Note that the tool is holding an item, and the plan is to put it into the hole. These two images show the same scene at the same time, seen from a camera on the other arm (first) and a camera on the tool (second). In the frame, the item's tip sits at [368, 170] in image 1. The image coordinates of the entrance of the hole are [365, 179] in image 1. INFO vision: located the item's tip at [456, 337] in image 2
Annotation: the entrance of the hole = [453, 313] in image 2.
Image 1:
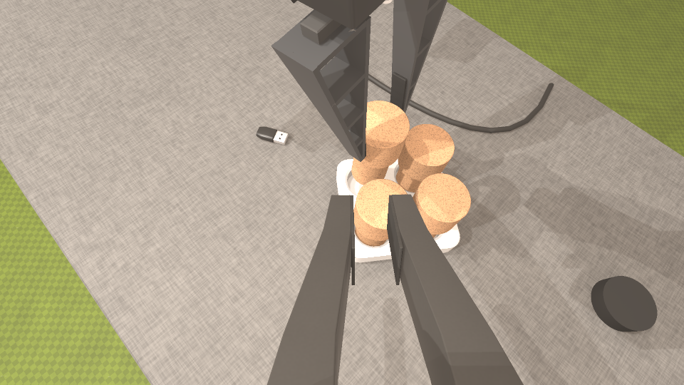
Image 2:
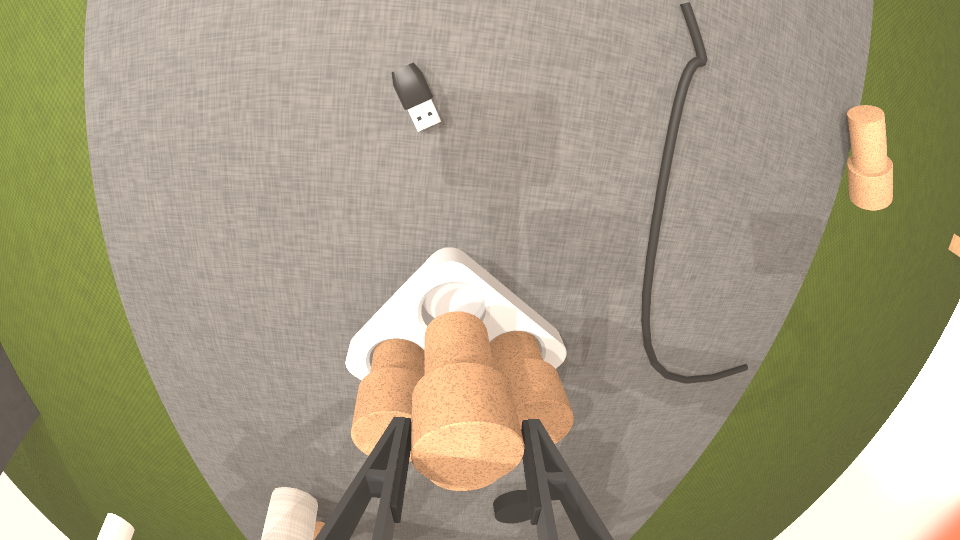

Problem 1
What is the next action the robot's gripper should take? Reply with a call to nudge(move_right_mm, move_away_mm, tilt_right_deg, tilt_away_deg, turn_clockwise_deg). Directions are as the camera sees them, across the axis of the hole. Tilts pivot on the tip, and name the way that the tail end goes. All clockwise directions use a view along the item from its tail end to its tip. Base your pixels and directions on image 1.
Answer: nudge(-1.0, 0.4, 0, 0, 0)

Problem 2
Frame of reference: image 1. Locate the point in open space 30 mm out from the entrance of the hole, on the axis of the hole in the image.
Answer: [369, 164]

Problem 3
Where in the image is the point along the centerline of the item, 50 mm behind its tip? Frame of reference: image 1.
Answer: [376, 140]

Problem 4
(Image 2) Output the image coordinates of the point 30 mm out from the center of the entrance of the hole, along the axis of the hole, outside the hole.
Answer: [457, 349]

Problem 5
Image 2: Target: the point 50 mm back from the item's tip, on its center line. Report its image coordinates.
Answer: [463, 413]

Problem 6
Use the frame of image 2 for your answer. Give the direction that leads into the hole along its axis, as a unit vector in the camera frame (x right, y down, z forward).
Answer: [-0.11, -0.47, 0.88]

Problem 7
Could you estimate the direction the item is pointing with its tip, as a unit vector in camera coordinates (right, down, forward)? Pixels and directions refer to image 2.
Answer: [-0.11, -0.48, 0.87]

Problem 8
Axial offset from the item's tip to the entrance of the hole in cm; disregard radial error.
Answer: 1.95 cm

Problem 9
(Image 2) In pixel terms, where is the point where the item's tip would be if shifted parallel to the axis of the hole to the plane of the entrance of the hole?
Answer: [454, 315]

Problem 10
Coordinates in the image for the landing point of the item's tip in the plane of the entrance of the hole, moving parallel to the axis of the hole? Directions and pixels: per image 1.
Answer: [366, 180]
